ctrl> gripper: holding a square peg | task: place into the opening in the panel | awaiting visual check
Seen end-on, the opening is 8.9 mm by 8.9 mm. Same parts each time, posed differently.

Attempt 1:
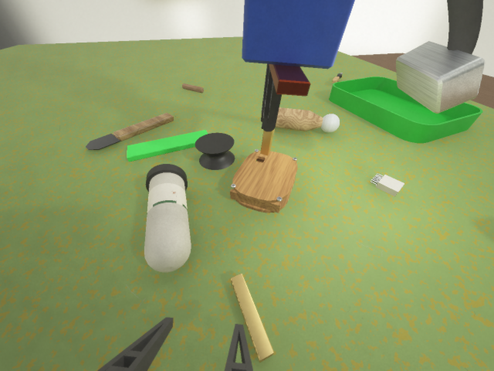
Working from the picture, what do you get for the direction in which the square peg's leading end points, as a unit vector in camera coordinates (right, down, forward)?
[-0.07, 0.69, 0.72]

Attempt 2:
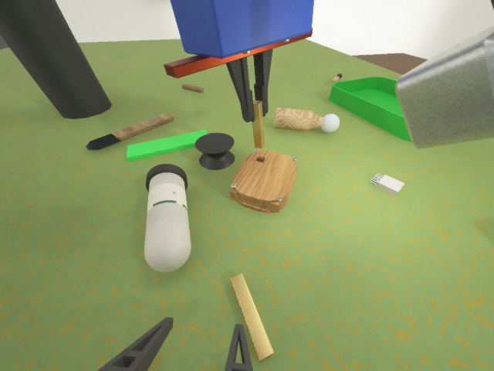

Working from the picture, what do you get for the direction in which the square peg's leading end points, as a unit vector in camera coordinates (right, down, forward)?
[0.11, 0.72, 0.69]
